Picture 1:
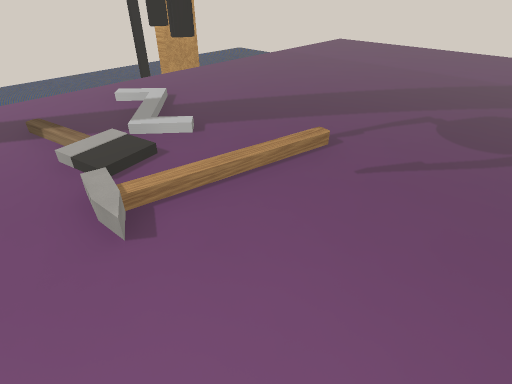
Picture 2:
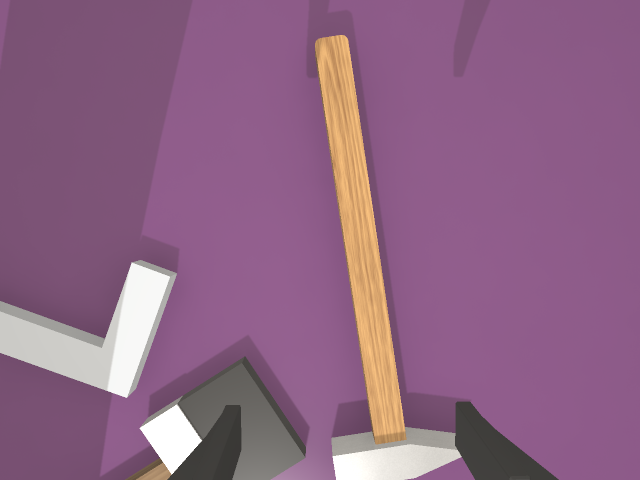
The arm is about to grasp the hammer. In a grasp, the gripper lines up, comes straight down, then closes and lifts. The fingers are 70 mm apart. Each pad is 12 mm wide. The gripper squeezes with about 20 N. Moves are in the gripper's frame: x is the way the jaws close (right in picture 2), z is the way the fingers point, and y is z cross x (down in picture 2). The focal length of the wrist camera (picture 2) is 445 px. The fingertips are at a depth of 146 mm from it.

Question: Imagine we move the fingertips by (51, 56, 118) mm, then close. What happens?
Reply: It's held firmly, and lifts cleanly.
